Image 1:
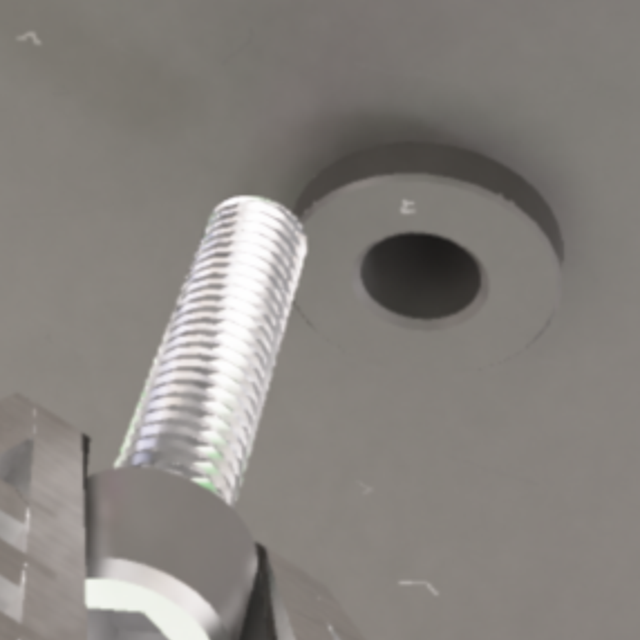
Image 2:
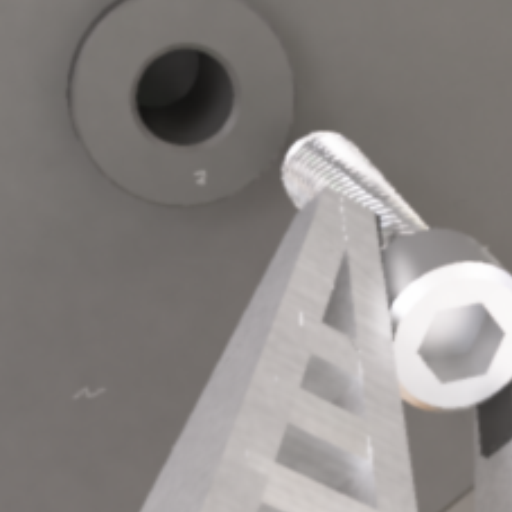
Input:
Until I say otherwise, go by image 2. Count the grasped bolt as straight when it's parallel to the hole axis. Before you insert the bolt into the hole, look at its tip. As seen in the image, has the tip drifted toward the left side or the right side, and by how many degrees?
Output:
The left side, 2.2 degrees
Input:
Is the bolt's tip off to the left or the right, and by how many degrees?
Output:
The left, 2.2°
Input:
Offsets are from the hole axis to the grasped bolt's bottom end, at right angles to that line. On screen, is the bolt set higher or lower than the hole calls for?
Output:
lower
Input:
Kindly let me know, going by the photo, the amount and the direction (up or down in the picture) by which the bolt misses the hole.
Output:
Down, 6.8 mm
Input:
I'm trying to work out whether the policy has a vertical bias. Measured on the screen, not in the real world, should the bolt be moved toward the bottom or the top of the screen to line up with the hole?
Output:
Top
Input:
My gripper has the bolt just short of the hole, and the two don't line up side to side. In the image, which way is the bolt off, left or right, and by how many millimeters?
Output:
Right, 12.4 mm
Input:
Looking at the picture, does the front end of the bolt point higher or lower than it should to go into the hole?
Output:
higher
